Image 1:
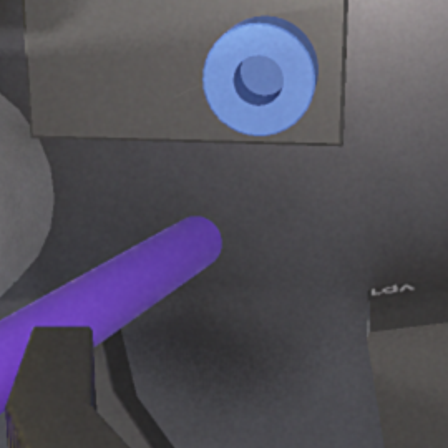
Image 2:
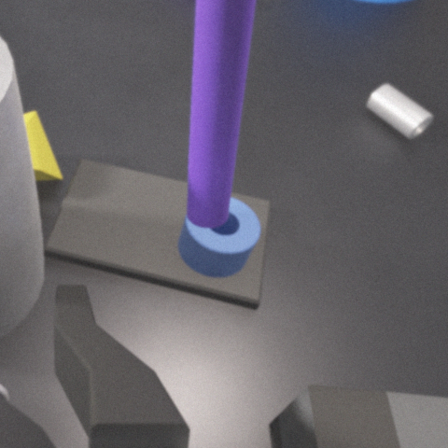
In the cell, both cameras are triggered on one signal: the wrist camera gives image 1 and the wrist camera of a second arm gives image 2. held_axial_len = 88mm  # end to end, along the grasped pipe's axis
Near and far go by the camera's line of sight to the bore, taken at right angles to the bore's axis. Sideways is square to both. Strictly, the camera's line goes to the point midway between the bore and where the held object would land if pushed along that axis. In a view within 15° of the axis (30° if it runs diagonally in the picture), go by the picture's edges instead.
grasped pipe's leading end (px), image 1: (196, 241)
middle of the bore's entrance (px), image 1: (258, 80)
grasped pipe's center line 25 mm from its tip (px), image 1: (149, 271)
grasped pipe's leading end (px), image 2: (207, 214)
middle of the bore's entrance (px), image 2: (223, 222)
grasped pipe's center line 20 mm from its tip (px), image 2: (213, 146)
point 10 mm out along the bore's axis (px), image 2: (231, 201)
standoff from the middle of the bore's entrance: 30.9 mm
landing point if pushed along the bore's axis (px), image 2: (183, 281)
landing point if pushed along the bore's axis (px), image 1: (219, 199)

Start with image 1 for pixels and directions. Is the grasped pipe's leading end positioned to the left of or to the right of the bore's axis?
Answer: left

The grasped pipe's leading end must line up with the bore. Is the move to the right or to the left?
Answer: right

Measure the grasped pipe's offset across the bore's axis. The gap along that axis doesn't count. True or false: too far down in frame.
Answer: True

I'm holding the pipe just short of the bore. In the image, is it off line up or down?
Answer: down

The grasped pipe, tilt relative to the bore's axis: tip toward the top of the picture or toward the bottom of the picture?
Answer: down

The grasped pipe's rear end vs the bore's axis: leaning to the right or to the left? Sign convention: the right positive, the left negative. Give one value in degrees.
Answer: -10

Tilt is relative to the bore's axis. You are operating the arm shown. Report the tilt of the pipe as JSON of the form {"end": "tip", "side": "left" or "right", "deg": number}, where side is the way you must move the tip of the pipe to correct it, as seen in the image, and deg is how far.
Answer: {"end": "tip", "side": "left", "deg": 10}

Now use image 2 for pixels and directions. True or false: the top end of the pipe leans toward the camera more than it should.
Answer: False

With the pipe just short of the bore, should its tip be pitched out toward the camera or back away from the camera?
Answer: Back away from the camera

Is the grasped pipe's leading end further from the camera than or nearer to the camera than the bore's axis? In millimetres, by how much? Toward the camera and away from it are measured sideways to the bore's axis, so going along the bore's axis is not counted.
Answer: 26.8 mm nearer
